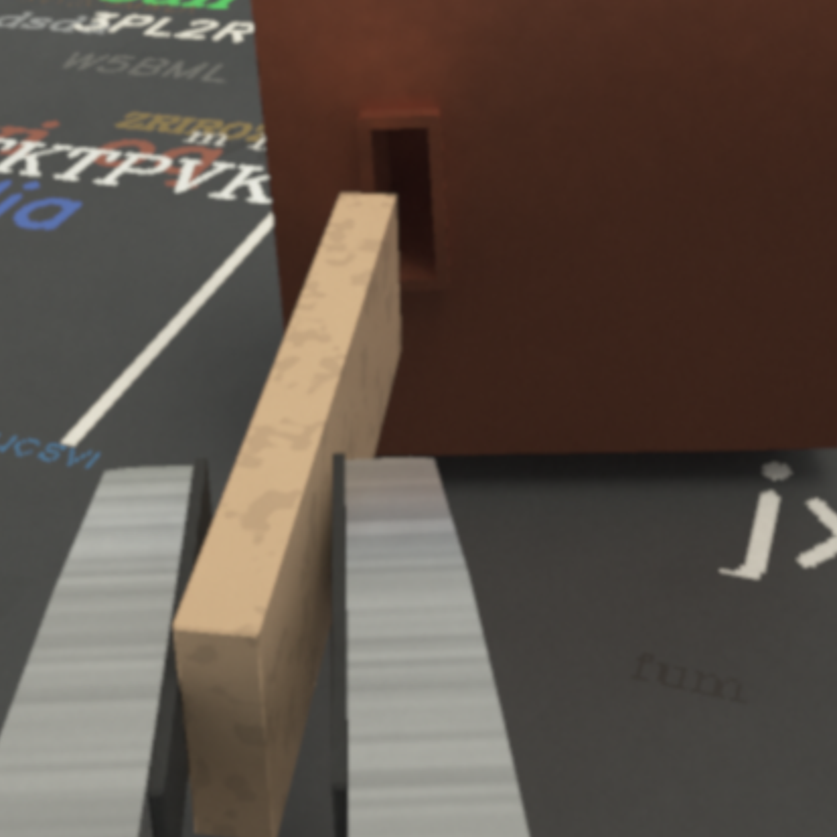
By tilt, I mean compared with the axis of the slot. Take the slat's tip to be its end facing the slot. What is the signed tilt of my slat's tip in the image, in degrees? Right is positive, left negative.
6°
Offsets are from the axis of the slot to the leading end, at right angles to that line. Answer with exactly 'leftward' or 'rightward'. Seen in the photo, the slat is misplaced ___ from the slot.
leftward
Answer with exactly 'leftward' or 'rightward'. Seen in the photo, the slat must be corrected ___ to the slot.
rightward
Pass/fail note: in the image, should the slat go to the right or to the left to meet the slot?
To the right
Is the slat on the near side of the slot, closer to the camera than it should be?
No
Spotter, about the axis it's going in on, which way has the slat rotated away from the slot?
Clockwise
